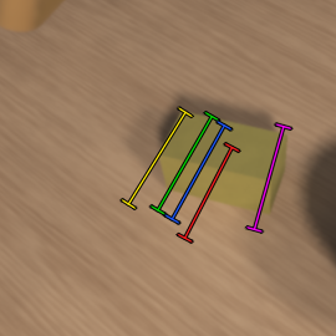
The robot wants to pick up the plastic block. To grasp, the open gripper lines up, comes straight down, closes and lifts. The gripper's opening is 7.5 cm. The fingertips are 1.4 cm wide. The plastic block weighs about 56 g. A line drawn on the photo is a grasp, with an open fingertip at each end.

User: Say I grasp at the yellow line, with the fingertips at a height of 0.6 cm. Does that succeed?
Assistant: No
